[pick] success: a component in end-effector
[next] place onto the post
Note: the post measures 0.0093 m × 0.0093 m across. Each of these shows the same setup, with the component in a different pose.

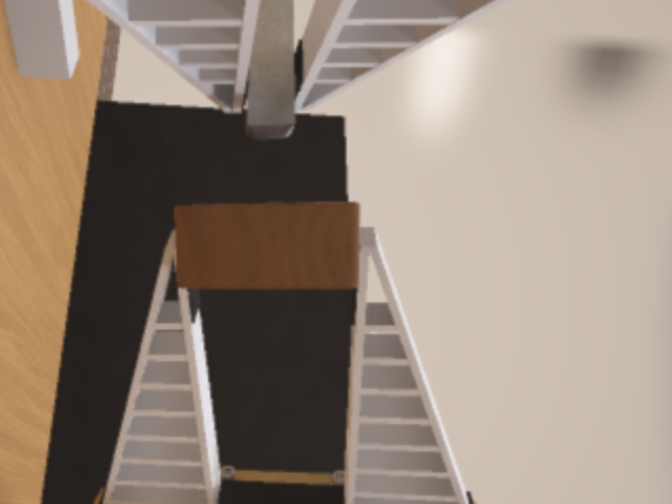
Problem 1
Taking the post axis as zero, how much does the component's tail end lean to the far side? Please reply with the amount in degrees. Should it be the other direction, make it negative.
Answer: 5

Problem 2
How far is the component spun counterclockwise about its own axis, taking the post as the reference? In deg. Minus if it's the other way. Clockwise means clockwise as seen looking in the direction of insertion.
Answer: 7

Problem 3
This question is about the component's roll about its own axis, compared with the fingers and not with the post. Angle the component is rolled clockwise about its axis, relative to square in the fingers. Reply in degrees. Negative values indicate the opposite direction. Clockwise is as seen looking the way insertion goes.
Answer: 0

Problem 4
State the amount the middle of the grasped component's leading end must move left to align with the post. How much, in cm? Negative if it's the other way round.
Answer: 0.00
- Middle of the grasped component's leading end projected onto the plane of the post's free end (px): (270, 136)

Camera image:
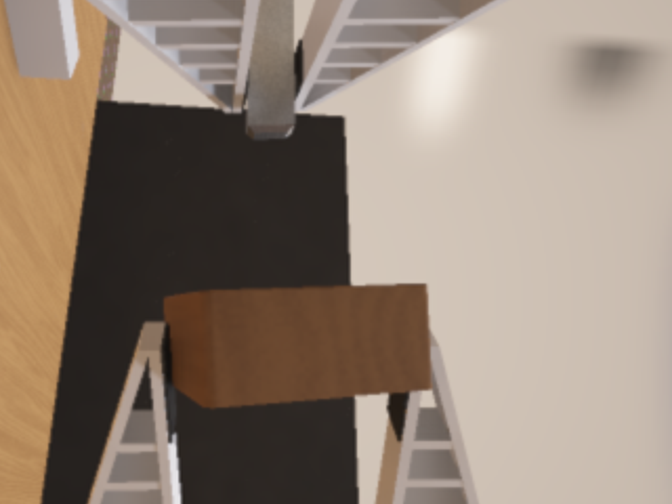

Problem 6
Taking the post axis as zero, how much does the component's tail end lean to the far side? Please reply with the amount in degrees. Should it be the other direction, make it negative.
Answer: -5

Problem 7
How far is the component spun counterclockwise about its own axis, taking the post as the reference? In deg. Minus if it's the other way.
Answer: -15

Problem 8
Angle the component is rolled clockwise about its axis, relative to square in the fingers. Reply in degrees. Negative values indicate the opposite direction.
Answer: 15

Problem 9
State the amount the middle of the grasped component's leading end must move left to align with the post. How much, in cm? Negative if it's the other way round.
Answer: 0.16
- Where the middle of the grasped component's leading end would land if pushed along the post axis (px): (278, 101)

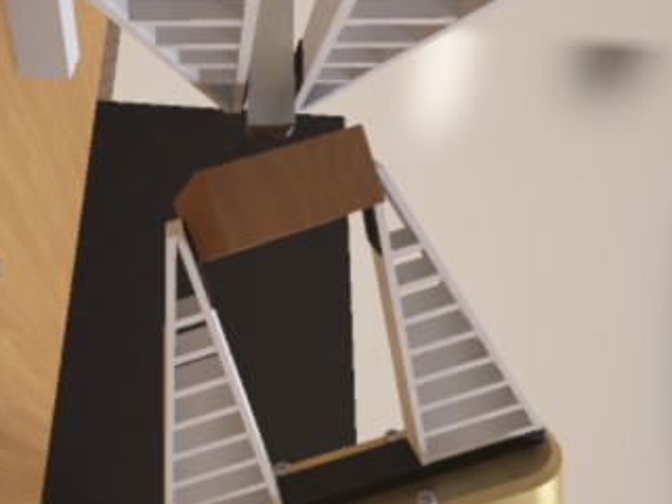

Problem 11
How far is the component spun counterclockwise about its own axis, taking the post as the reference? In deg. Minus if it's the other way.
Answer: -14

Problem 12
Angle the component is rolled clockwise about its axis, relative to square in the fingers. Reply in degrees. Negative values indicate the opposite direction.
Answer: 14

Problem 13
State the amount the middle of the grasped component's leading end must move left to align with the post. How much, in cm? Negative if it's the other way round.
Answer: -0.25
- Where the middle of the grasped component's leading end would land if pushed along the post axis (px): (258, 137)

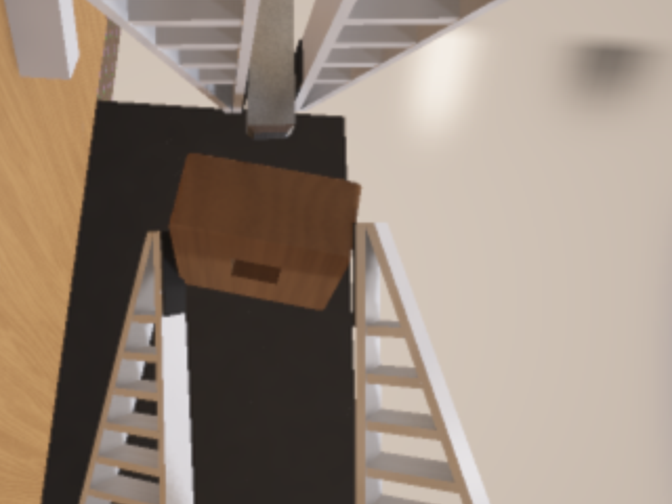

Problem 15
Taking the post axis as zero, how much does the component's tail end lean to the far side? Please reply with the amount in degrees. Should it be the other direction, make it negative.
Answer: -22

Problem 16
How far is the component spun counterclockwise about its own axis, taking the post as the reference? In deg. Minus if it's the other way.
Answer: 1

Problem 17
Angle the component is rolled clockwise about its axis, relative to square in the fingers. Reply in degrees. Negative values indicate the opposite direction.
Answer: 29

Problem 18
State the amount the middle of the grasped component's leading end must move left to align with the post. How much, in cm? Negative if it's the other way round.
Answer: -0.06
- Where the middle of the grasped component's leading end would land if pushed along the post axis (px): (267, 140)

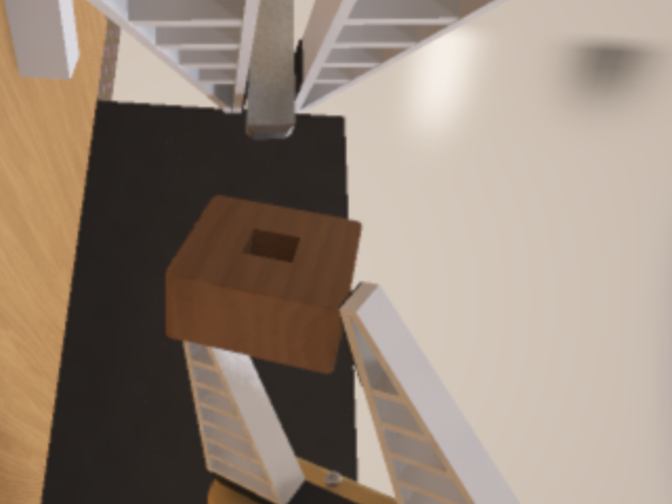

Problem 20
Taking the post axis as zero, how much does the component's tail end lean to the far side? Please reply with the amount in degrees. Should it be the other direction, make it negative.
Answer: 33

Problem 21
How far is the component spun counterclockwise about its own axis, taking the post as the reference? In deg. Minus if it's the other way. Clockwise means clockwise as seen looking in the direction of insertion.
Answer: 14

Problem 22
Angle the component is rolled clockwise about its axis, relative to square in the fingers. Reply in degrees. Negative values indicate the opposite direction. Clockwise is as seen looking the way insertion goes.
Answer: 28

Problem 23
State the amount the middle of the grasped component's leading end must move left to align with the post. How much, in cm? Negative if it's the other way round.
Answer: 0.01
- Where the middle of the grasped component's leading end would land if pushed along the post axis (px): (270, 131)

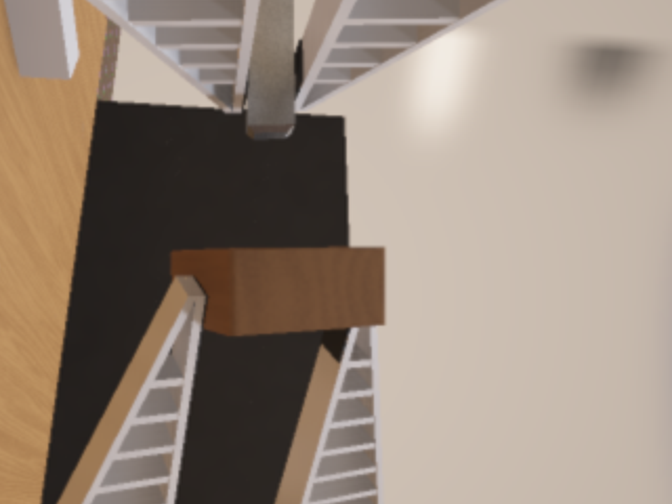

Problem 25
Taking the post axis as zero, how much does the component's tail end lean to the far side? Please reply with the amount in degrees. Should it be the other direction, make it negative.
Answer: 0

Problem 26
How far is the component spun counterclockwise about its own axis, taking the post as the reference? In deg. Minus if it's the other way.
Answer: -24

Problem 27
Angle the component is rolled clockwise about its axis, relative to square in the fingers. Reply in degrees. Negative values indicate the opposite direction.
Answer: 0

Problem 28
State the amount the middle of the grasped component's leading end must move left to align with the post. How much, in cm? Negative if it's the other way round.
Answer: 0.00
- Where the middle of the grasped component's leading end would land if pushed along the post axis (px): (270, 136)

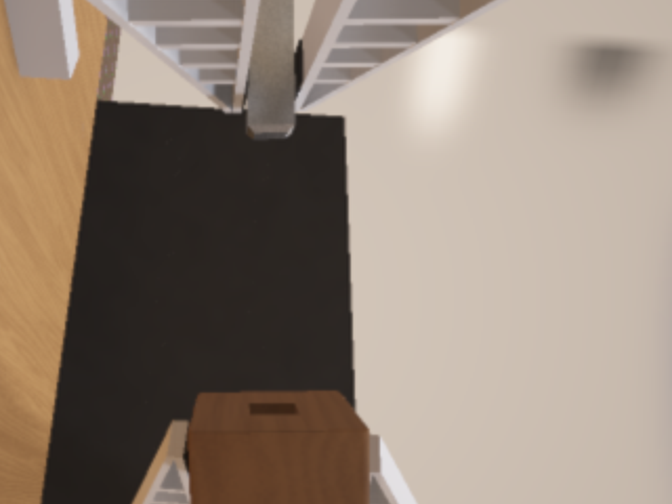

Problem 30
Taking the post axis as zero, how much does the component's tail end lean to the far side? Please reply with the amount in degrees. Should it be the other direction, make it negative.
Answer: -1

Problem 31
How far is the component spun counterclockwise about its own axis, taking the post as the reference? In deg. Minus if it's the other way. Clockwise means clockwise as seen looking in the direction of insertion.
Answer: 0

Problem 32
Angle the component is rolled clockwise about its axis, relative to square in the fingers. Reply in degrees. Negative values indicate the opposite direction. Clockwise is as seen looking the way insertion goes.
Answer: 7

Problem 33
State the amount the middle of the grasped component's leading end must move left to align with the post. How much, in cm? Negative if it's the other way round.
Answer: 0.00
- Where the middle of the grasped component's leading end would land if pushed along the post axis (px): (270, 135)
